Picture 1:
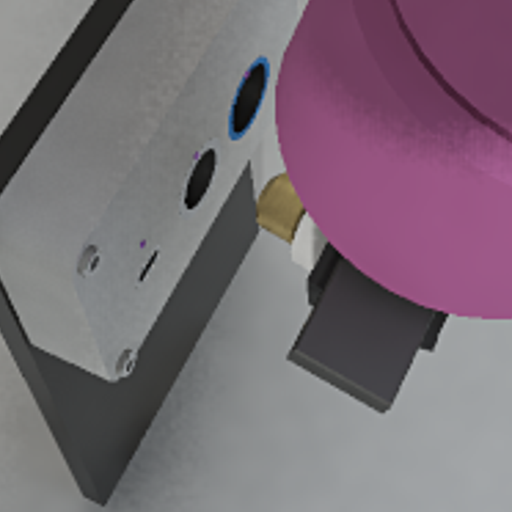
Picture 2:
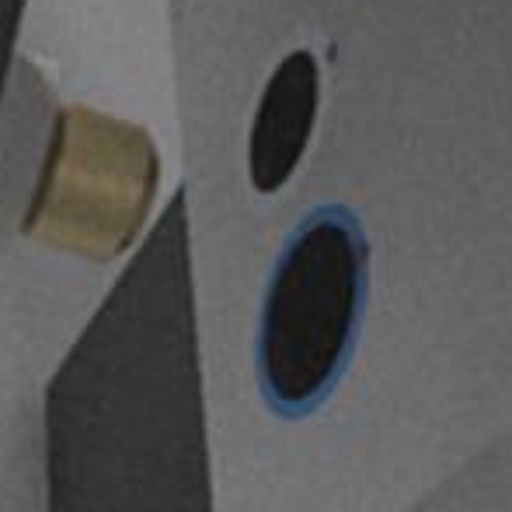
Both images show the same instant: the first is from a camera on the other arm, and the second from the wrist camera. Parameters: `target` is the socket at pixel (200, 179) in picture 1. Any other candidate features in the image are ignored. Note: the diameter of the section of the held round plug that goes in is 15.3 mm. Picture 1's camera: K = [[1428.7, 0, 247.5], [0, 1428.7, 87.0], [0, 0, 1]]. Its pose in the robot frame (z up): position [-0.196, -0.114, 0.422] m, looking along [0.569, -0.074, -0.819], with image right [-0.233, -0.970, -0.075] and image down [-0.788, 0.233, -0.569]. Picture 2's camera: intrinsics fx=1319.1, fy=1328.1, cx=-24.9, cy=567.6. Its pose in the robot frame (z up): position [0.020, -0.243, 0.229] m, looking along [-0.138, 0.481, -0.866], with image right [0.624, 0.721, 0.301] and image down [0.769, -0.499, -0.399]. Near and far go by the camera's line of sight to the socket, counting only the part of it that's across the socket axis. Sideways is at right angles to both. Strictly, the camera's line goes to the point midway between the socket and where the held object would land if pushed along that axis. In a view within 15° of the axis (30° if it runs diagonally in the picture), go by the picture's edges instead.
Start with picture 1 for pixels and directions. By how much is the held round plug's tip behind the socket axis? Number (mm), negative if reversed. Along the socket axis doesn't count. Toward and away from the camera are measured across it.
+11.2
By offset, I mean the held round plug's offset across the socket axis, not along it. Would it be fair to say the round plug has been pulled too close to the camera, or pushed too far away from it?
pushed
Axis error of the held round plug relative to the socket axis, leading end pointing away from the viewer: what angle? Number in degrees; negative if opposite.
+3
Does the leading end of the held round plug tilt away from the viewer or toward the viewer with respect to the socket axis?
away
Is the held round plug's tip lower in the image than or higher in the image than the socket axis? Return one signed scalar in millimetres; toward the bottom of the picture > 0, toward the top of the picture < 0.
-2.5
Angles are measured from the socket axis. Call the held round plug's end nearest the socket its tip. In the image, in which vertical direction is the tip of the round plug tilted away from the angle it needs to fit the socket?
Up
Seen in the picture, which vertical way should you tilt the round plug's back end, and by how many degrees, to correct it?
Up, 7°
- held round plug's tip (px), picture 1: (267,195)
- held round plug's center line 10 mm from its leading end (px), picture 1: (302,214)
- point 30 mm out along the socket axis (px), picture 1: (314,225)
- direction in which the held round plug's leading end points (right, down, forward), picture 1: [-0.82, -0.43, 0.37]
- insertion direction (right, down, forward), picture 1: [-0.89, -0.34, 0.31]
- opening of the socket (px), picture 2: (282,122)
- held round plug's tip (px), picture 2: (140,201)
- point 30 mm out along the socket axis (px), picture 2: (29,61)
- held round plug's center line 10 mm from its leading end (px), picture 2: (57,174)
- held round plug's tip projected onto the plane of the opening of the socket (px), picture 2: (249,224)
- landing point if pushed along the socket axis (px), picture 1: (218,175)
